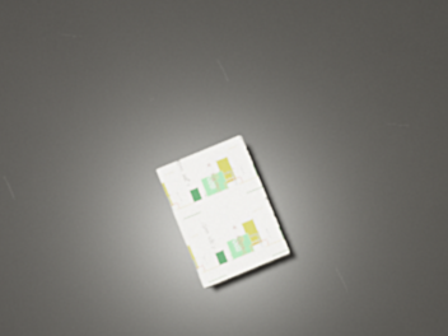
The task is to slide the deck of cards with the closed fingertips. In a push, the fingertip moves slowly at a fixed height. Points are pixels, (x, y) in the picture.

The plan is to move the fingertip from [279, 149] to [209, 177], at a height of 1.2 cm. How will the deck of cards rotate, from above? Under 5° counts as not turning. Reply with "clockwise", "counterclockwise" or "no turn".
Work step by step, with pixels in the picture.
In the picture, it goes mostly left.
The center of mass is at [225, 213].
The push's line passes above the center of mass.
Pushing left, above the center of mass, turns it counterclockwise.
Answer: counterclockwise
